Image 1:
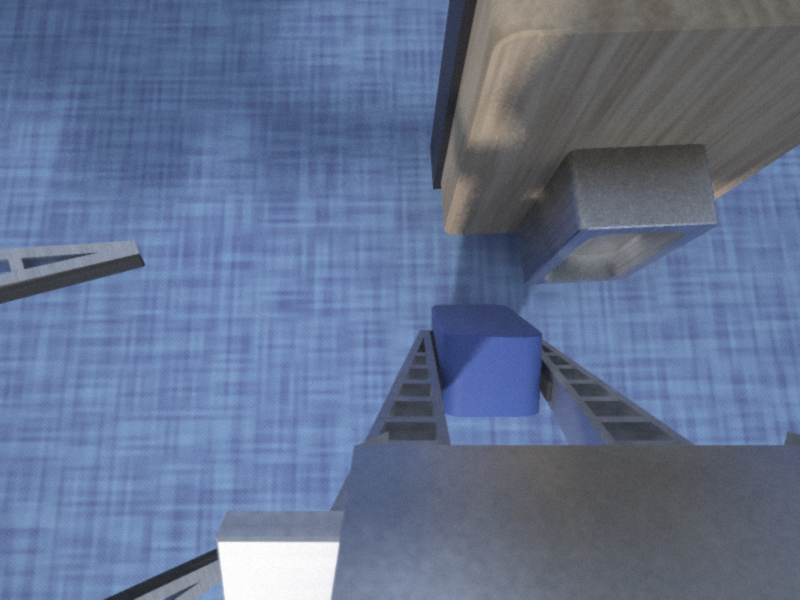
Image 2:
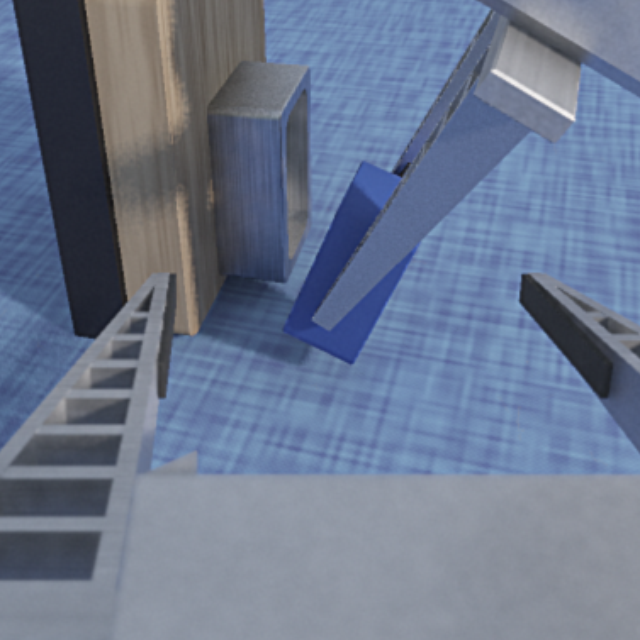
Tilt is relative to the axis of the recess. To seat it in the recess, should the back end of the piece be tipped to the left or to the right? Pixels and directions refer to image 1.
right

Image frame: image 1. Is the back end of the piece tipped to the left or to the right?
left

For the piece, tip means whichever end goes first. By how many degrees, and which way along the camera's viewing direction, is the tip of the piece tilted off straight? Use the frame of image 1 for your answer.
18.7° toward the camera

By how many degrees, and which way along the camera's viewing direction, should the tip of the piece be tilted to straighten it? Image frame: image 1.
18.7° away from the camera

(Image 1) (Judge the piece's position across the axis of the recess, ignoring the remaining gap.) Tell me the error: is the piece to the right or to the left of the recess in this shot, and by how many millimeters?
To the left, 36.9 millimeters

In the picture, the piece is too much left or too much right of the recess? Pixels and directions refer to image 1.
Too much left

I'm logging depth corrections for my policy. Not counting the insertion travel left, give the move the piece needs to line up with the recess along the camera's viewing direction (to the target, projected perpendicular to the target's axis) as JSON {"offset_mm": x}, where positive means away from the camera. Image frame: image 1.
{"offset_mm": 13.1}

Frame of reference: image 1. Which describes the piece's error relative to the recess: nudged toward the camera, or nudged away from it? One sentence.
It's nudged toward the camera.
